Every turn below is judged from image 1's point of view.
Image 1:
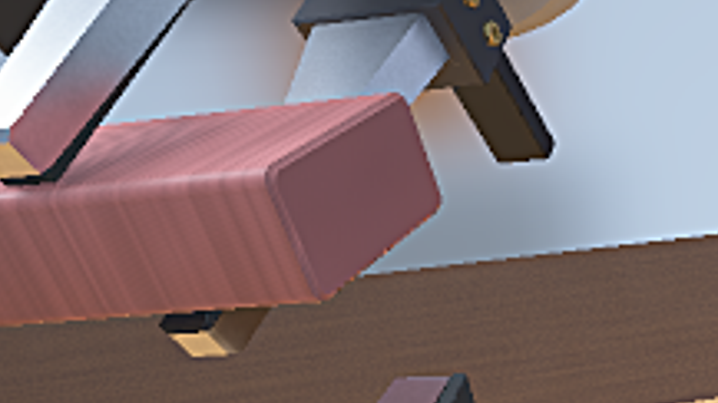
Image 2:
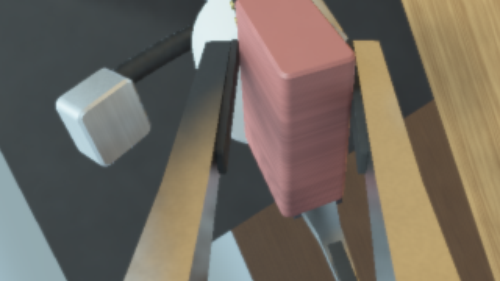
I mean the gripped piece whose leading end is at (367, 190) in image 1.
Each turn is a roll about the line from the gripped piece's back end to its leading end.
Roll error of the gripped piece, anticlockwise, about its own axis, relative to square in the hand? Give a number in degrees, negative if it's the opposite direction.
-23

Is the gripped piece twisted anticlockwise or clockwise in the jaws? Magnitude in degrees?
Clockwise, 23 degrees
